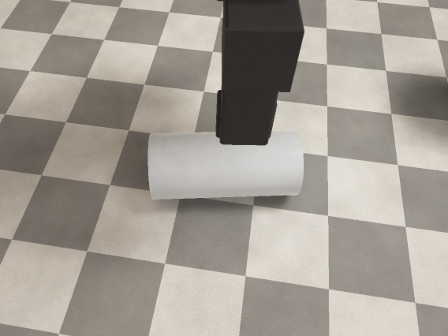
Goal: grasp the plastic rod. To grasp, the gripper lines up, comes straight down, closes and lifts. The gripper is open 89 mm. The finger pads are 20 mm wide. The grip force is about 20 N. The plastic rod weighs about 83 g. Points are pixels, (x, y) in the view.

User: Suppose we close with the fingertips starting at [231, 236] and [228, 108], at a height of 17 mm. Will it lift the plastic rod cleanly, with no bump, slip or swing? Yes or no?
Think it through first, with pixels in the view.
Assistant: Way in: clear.
The fingers overlap it by 20 mm from their tips.
Width at the pads: 38 mm
Once gripped, the pads press on it head-on.
Weight: about 83 g
Center of mass: [223, 164], 4 mm horizontally from the middle of where it's gripped
The pads can hold that.
Answer: Yes
